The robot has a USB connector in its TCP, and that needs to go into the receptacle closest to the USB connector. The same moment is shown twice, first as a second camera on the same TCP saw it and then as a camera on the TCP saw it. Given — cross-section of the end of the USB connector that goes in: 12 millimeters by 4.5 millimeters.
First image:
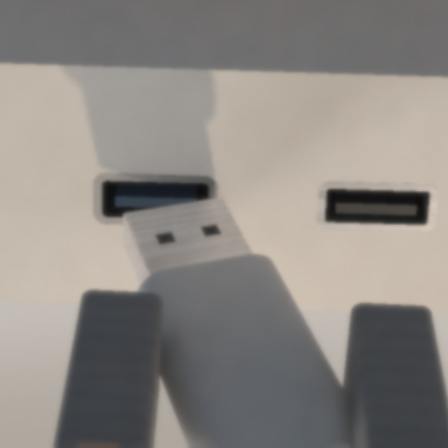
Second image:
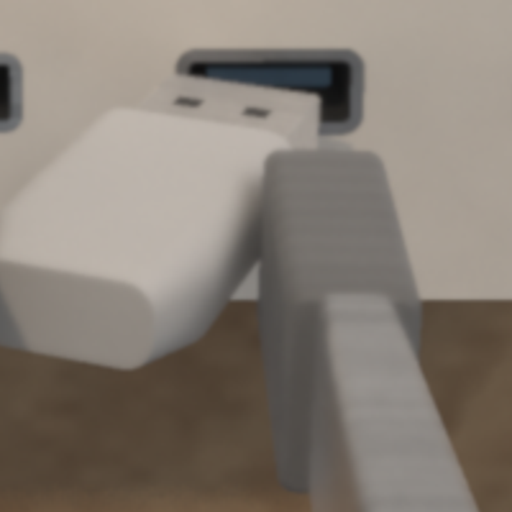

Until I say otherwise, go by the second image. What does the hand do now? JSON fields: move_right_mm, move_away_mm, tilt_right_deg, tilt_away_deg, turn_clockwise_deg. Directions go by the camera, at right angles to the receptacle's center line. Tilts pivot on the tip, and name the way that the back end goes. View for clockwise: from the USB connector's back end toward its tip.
{"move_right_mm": 2.3, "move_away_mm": 0.4, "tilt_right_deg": 19, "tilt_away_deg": 7, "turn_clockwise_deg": -1}
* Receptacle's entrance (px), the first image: (155, 200)
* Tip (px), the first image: (172, 219)
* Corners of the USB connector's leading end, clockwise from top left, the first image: (123, 212), (222, 195), (220, 226), (122, 243)
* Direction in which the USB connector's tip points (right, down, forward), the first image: [-0.34, -0.42, 0.84]
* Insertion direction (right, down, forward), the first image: [0.00, -0.38, 0.92]
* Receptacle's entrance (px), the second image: (269, 91)
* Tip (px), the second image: (243, 111)
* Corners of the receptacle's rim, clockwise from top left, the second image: (188, 60), (351, 60), (350, 122), (187, 123)
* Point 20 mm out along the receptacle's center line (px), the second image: (288, 203)
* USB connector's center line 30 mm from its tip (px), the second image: (110, 260)
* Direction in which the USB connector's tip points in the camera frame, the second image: [0.33, -0.17, 0.93]
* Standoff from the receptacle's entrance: 4 mm
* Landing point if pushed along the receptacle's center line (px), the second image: (240, 91)
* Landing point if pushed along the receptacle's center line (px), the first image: (174, 200)
